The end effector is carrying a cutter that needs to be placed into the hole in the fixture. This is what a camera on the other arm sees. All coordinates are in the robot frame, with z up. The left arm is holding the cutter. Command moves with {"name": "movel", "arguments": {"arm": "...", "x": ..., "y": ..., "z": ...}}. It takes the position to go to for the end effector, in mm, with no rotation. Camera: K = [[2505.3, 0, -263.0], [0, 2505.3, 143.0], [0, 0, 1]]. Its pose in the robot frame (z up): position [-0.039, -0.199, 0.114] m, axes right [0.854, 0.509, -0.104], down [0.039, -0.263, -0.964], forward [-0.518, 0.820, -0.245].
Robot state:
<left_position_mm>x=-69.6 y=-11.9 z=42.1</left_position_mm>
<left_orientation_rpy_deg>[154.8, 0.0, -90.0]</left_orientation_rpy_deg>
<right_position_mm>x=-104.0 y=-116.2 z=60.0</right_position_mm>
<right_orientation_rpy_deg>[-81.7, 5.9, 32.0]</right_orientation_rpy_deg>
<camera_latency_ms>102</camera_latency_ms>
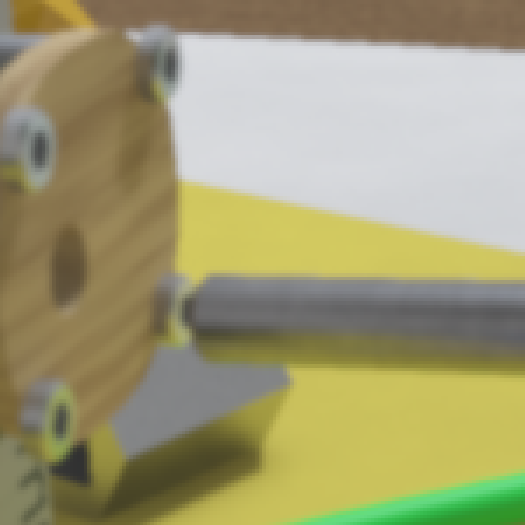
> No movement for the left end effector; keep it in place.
{"name": "movel", "arguments": {"arm": "left", "x": -69.6, "y": -11.9, "z": 42.1}}
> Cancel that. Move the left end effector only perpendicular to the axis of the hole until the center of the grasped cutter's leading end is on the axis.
{"name": "movel", "arguments": {"arm": "left", "x": -69.6, "y": -11.6, "z": 45.4}}
